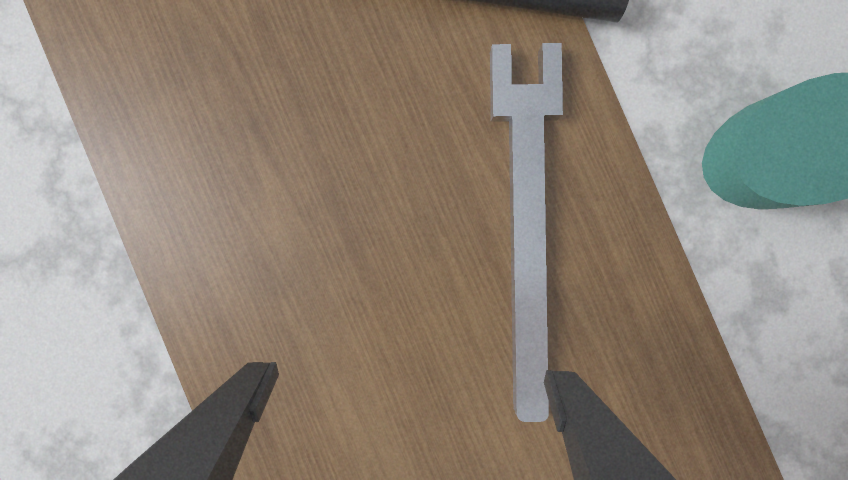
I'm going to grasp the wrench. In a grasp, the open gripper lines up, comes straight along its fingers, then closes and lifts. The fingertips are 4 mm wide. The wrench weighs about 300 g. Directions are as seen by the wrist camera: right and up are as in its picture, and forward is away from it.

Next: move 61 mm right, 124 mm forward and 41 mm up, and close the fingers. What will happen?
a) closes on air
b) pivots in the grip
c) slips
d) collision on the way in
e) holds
e

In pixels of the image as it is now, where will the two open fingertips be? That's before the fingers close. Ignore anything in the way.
[469, 223] and [591, 226]

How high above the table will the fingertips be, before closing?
7 mm
